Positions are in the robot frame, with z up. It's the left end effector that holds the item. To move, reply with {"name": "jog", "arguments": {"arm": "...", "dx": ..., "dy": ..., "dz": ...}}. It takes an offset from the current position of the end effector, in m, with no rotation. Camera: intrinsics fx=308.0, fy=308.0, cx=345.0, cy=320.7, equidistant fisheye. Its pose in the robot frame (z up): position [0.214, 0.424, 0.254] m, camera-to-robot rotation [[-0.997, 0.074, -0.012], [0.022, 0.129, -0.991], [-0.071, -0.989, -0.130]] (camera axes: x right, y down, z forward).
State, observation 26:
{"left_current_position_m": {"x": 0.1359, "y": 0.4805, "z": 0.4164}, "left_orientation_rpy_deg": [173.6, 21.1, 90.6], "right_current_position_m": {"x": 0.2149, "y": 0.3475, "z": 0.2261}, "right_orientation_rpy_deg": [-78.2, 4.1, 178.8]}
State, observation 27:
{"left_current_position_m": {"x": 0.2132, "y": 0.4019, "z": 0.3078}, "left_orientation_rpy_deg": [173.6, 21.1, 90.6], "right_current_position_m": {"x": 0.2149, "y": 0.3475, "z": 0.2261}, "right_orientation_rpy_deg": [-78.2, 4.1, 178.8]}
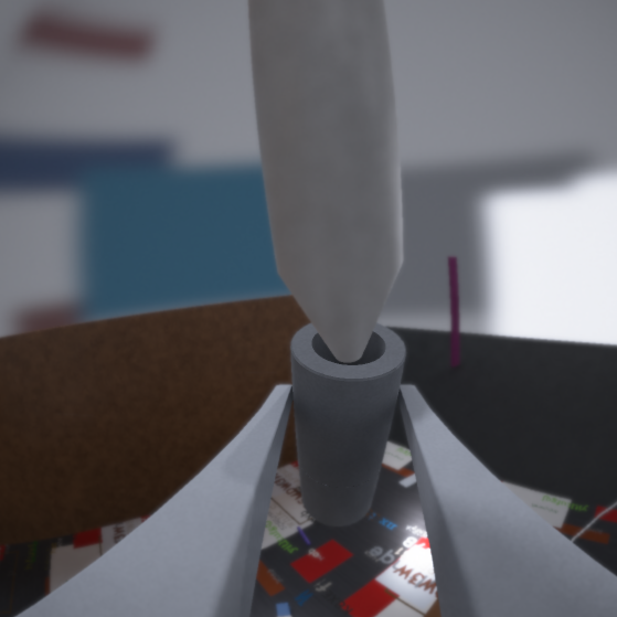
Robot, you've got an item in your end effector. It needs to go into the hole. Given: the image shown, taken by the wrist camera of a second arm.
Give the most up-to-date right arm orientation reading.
[-78.2, 4.1, 178.8]

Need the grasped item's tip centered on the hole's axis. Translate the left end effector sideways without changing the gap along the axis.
{"name": "jog", "arguments": {"arm": "left", "dx": -0.0020, "dy": -0.0210, "dz": 0.0078}}
